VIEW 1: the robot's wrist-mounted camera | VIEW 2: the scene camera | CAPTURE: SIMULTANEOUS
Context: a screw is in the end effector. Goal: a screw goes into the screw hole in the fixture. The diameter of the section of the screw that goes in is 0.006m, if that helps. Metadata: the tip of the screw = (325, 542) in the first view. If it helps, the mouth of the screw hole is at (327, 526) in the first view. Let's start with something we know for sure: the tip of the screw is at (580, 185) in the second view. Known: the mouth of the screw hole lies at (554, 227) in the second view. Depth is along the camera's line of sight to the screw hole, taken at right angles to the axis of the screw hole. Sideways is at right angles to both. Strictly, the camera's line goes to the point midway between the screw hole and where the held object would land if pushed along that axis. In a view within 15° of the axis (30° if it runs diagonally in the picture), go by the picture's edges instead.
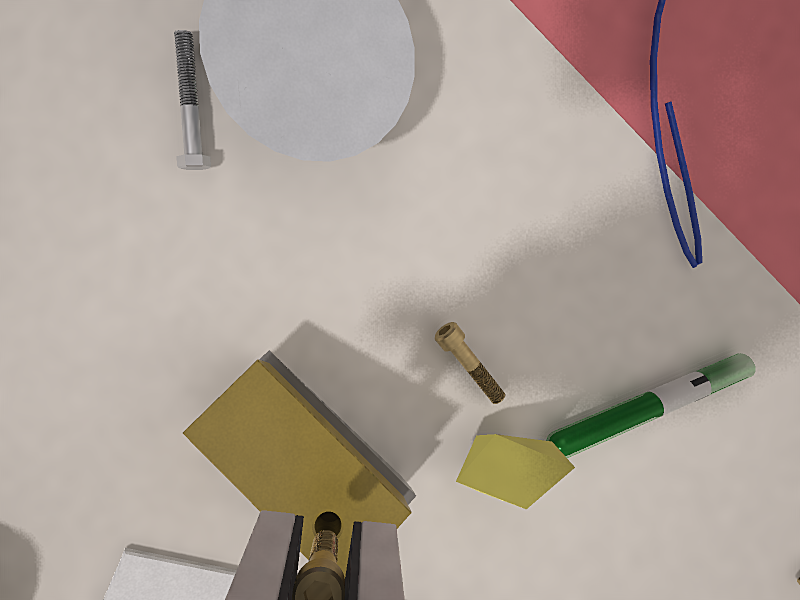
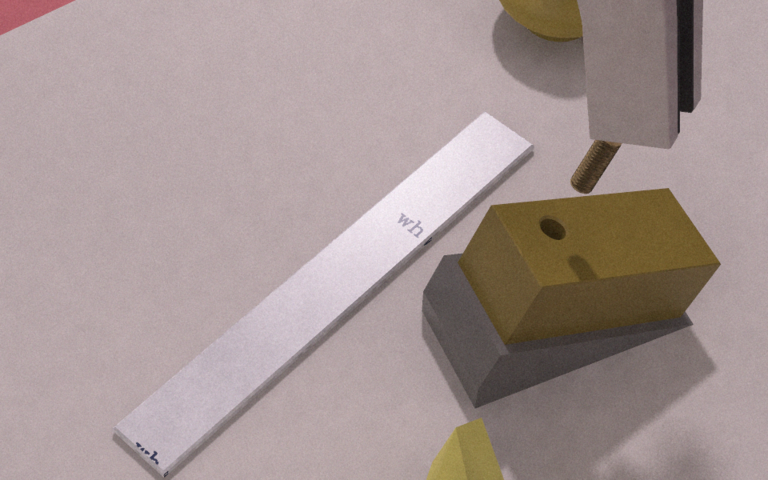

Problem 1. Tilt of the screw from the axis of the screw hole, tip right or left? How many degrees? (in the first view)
Left, 0.1°
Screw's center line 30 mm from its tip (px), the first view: (319, 588)
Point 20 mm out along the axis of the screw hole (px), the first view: (324, 548)
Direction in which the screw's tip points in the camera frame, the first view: [-0.10, 0.16, 0.98]
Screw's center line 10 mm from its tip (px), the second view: (598, 157)
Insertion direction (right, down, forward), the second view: [-0.34, 0.66, 0.67]
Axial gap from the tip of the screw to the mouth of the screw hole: 15.3 mm
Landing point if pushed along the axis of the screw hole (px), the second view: (554, 227)
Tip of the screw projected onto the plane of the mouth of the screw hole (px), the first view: (327, 526)
